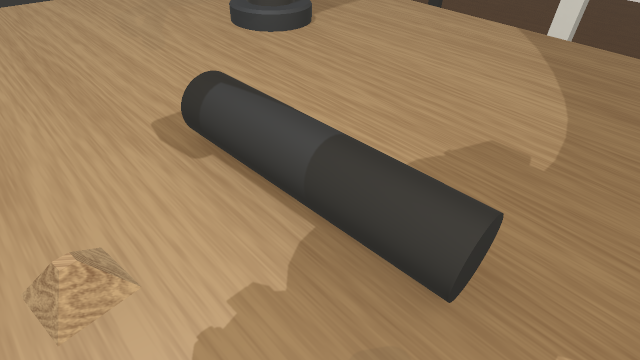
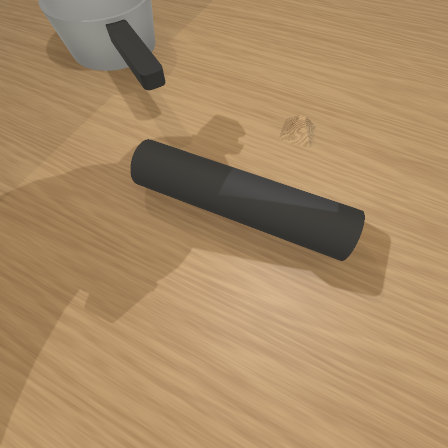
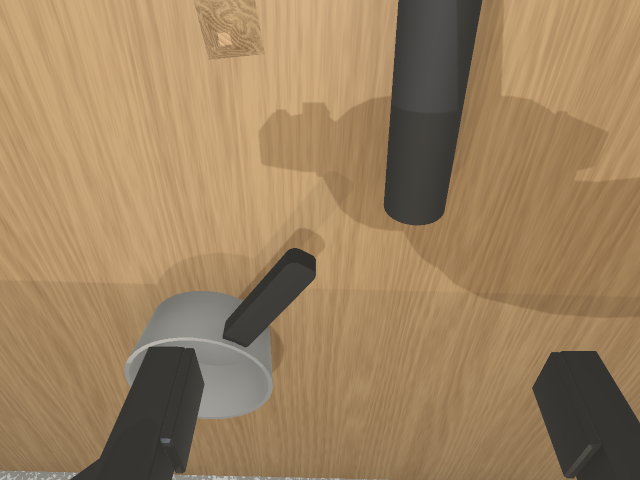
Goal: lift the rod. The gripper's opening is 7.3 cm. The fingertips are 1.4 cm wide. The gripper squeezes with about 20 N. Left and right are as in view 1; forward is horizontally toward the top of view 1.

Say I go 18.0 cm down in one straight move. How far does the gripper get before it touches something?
About 17.0 cm
